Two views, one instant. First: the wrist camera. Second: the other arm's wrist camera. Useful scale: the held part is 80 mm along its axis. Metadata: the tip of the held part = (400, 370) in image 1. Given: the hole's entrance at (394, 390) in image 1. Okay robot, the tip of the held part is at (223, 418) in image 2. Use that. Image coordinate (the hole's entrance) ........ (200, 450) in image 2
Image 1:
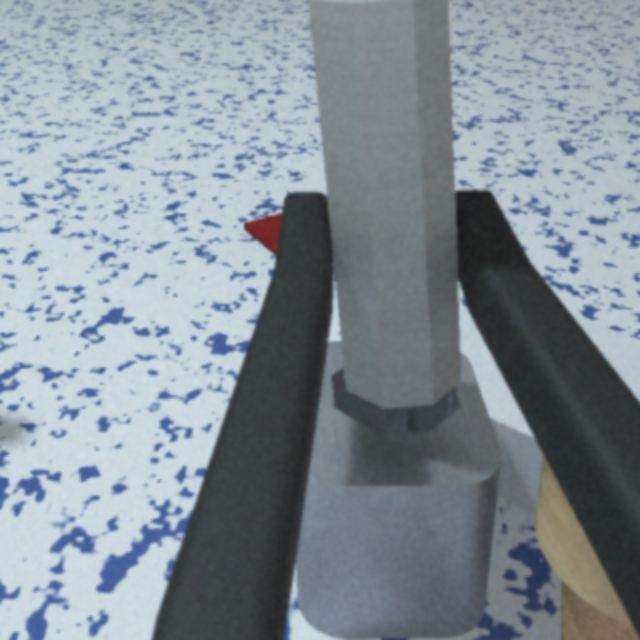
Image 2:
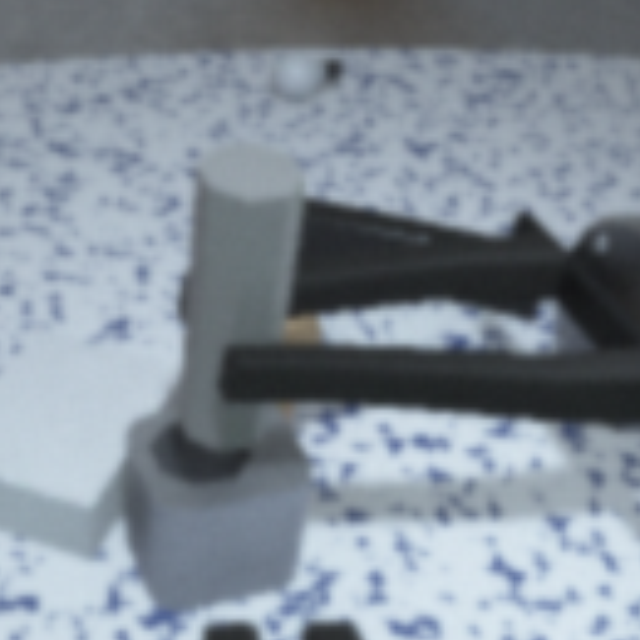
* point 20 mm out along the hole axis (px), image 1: (398, 312)
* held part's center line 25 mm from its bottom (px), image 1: (393, 264)
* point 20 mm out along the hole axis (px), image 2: (203, 393)
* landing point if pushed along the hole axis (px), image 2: (221, 446)
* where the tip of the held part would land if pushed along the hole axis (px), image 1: (398, 409)
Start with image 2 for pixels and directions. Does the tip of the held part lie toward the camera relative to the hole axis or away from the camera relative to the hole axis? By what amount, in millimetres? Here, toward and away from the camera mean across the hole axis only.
2.4 mm away
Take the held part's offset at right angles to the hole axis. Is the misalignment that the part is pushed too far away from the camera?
Yes
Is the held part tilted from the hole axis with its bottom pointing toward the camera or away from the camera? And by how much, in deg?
5° away
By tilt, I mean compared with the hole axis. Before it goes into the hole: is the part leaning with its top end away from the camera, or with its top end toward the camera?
toward
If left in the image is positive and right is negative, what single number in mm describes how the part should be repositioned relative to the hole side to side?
+5.6 mm
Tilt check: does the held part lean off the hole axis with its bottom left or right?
left
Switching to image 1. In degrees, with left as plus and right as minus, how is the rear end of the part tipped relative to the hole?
+5°
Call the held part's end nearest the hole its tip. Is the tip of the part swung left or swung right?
It's swung right.
